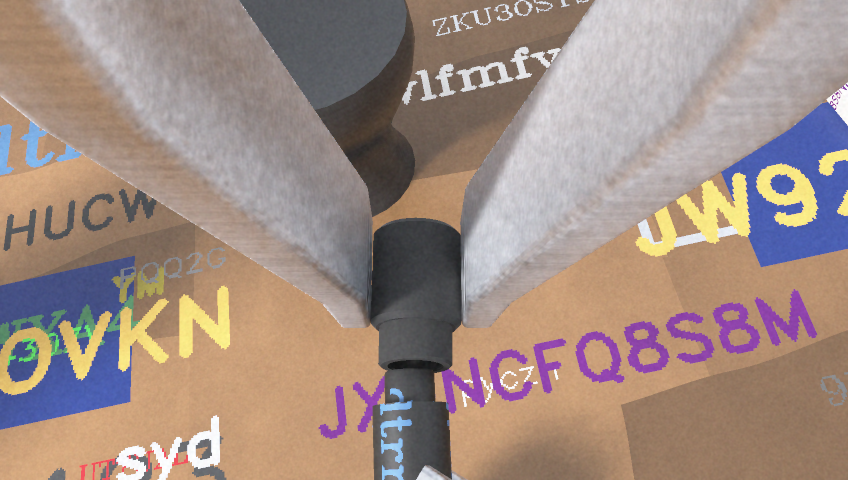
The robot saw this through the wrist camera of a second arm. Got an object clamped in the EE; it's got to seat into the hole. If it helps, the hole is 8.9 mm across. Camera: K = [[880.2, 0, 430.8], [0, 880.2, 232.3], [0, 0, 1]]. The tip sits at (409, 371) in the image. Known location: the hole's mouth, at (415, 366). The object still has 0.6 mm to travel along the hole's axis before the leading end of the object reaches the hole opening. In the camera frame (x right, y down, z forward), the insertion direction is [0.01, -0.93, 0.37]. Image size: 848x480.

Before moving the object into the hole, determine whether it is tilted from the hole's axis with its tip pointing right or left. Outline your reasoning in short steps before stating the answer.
Tip at (409, 371)
10 mm back along its center line: (411, 432)
If it were straight, that would be at (408, 432)
The difference has a component of 3.2 px right
At about 6.12 px/mm, that's 3.2 / 6.12 = 0.5 mm
Its tail end leans asin(0.5 / 10) = 3° that way, so its tip points left
So: left
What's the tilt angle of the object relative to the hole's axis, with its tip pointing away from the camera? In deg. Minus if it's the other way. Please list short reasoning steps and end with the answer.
If it were straight, the object would be seen about 77° from end-on
It's seen about 83° from end-on
Its tail end leans 83 - 77 = 6° away from the camera, so its tip points towards the camera
So: -6
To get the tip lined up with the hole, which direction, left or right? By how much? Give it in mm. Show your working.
Tip at (409, 371), hole at (415, 366)
Gap along the axis ≈ 0.6 mm
Pushed straight in, it lands at (409, 367)
Its miss has a component of 6.1 px left
Scale that way ≈ 6.0 px/mm
Offset = 6.1 / 6.0 = 1.0 mm
So: right, 1.0 mm
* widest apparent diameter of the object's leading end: 47 px
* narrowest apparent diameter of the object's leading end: 6 px
